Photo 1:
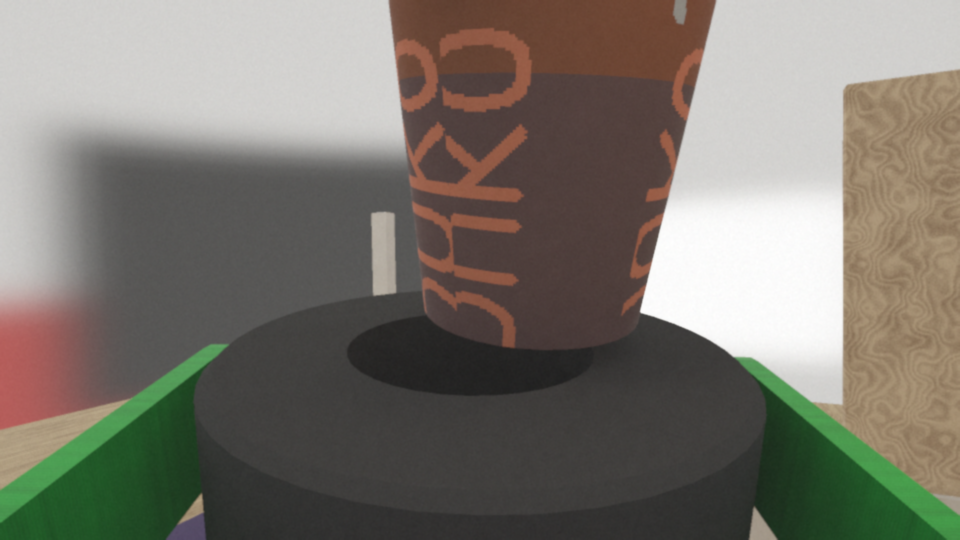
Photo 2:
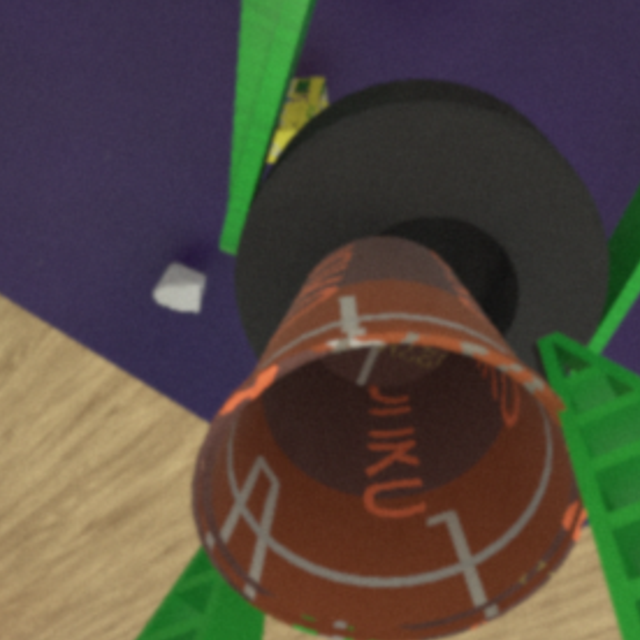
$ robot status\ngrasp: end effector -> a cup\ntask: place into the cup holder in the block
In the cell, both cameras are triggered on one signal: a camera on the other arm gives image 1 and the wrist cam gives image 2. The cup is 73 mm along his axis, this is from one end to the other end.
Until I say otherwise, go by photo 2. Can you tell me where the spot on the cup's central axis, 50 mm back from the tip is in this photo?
(389, 427)
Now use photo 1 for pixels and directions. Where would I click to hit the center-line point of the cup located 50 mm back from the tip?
(545, 32)
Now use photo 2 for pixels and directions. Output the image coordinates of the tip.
(382, 317)
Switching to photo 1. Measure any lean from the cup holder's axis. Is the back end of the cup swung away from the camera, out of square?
No
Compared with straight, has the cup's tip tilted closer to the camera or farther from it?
Farther from the camera.
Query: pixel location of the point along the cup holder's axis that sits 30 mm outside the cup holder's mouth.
(474, 184)
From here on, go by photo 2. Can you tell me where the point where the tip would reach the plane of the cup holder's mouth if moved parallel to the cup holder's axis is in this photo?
(382, 305)
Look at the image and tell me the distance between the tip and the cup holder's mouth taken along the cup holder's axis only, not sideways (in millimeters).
6 mm
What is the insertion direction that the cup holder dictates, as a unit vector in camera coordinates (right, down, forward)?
[-0.03, -0.55, 0.83]
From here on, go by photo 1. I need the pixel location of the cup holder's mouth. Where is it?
(471, 345)
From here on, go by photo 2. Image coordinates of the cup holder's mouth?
(431, 302)
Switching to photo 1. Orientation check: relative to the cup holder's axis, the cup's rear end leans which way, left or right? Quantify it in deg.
right, 0.6 deg
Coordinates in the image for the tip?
(529, 307)
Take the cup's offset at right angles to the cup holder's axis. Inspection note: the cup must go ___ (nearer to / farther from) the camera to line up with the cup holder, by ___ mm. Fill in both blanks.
Nearer to, 6 mm
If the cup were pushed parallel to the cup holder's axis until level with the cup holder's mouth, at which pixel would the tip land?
(528, 337)
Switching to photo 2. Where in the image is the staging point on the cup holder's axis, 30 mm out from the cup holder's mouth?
(440, 364)
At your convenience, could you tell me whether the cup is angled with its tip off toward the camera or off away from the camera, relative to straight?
Away
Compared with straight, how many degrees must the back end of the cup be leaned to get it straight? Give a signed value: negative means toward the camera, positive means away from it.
+4.2°
